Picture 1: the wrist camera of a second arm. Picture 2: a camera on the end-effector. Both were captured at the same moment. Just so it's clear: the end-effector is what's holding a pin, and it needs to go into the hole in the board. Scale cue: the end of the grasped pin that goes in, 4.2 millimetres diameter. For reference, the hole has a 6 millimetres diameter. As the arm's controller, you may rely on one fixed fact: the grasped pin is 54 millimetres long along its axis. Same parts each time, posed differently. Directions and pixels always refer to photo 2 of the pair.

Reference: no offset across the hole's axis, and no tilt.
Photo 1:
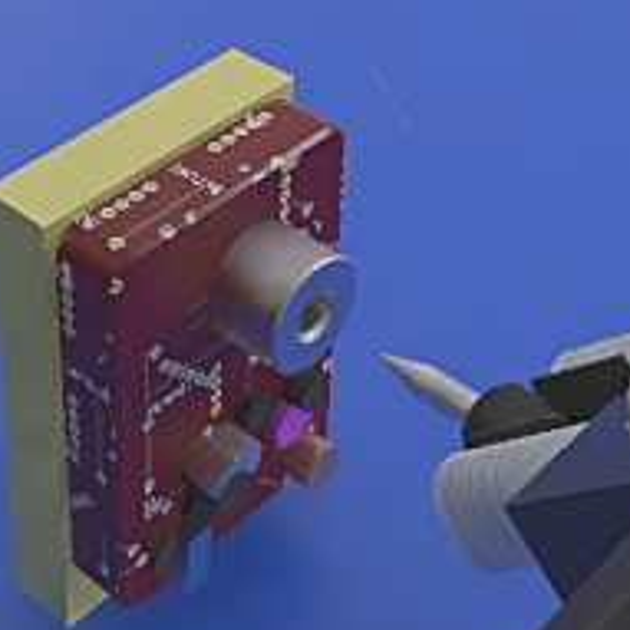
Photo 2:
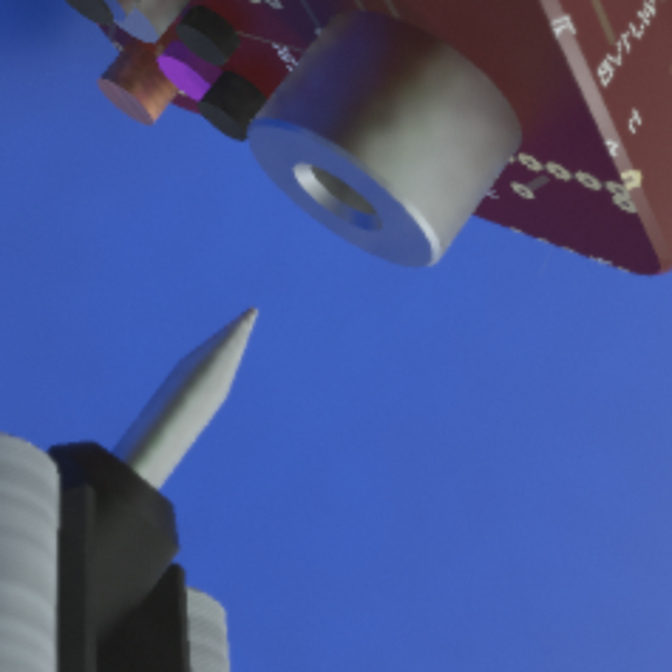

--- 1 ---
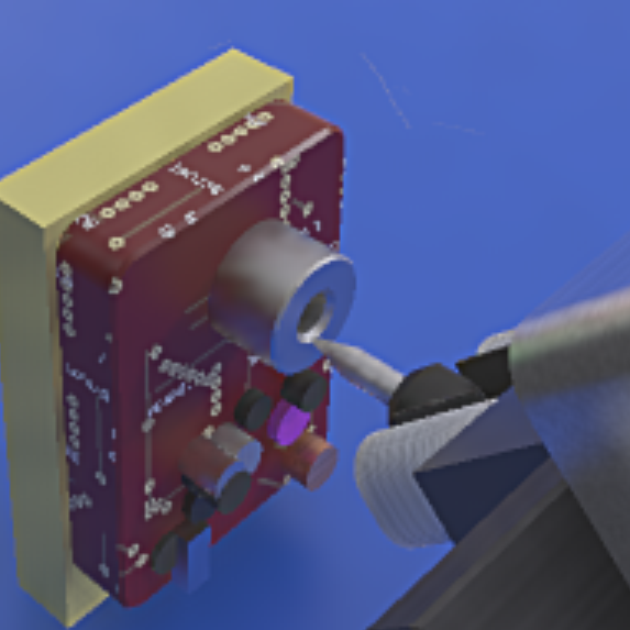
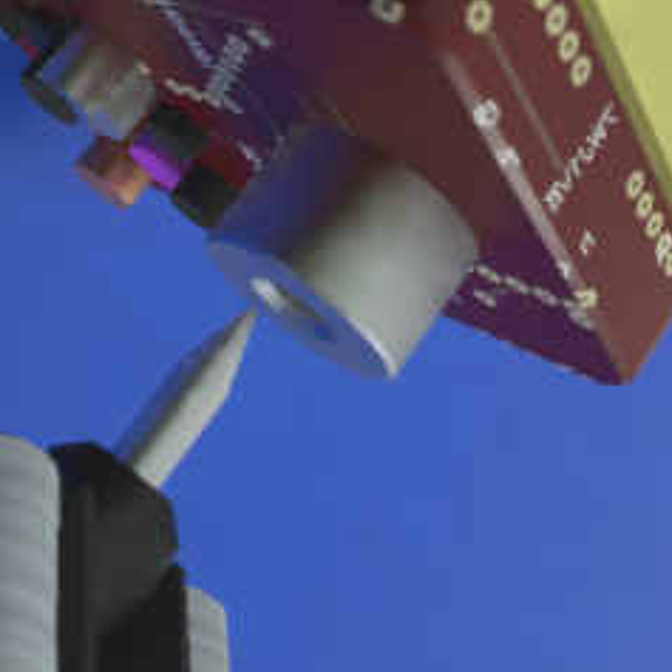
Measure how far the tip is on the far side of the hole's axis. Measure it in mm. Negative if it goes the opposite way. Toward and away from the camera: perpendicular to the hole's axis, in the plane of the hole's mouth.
-2.5
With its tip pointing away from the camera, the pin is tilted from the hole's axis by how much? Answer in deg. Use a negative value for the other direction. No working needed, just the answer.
0
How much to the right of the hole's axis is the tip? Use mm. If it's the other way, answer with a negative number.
-2.4
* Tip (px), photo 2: [254, 309]
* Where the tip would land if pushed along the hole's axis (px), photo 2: [272, 284]
